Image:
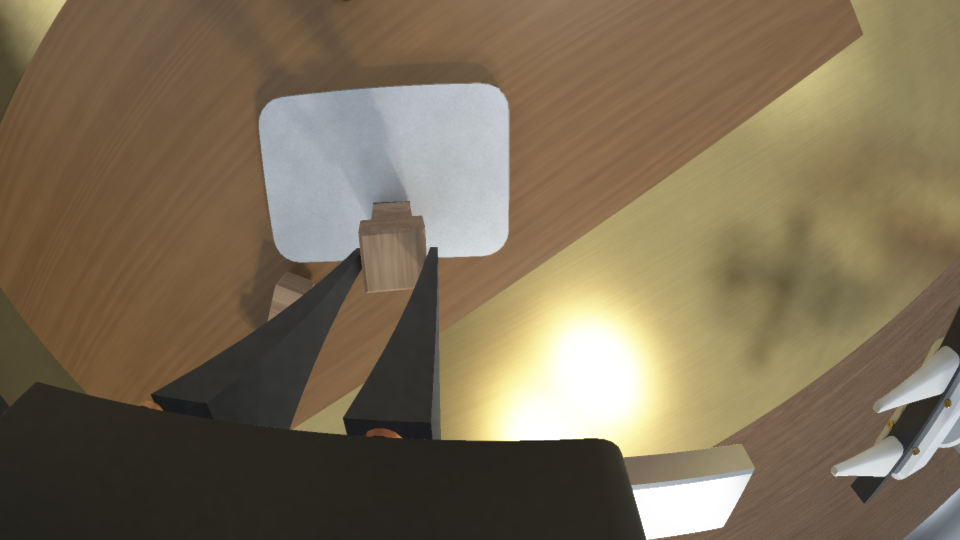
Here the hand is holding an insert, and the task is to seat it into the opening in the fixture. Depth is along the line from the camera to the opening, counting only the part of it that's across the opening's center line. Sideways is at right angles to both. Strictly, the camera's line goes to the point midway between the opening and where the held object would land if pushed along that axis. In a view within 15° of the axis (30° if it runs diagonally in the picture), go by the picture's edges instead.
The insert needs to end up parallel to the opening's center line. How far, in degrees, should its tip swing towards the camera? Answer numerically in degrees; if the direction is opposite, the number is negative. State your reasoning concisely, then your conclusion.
If it were straight, the insert would be seen about 19° from end-on
It's seen about 16° from end-on
Its tail end leans 19 - 16 = 3° nearer to the camera, so its tip points further from the camera
Answer: 3

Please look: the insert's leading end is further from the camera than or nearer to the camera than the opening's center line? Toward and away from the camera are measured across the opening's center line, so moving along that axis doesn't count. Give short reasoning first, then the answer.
Tip at [392, 220], opening at [392, 219]
Gap along the axis ≈ 2.9 mm
Pushed straight in, it lands at [393, 217]
Its miss has a component of 1.9 px nearer to the camera
Scale that way ≈ 2.48 px/mm
Offset = 1.9 / 2.48 = 0.8 mm
Answer: Nearer

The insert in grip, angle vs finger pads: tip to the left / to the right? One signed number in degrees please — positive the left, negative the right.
12
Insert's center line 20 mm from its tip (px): [393, 236]
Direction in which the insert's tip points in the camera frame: [-0.19, -0.38, 0.91]
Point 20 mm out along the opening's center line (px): [385, 236]
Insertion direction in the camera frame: [-0.05, -0.40, 0.92]
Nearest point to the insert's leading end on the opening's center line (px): [391, 221]
